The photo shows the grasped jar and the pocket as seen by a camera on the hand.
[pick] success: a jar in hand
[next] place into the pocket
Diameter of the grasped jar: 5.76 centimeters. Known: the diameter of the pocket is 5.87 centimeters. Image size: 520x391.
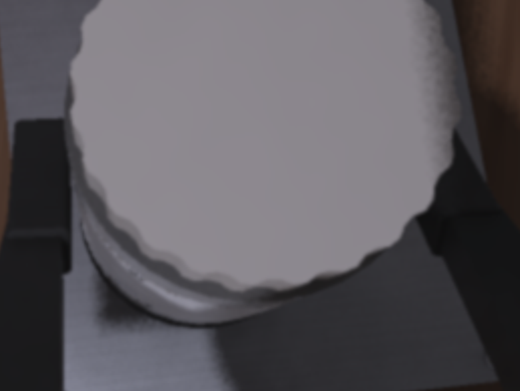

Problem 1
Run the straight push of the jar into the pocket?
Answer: Yes. It's lined up and straight, so slide it straight in.
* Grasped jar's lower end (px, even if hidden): [201, 201]
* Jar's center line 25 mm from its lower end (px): [212, 181]
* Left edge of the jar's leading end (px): [88, 201]
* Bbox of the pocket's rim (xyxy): [79, 94, 316, 328]
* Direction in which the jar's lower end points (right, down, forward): [0.00, 0.19, 0.98]
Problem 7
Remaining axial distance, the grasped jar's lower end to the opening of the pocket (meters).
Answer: Hard to tell from nearly end-on: roughly 0.0010 to 0.0260 m. A side view would settle it.
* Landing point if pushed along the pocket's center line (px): [197, 207]
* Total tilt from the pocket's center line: 0.1°
